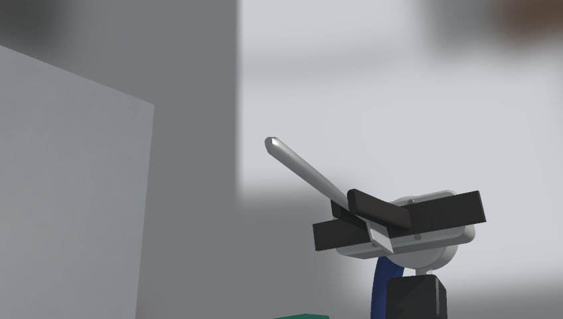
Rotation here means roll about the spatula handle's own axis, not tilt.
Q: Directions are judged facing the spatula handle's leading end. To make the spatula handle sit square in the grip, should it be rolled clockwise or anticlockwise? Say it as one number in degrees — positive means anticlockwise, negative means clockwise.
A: -9
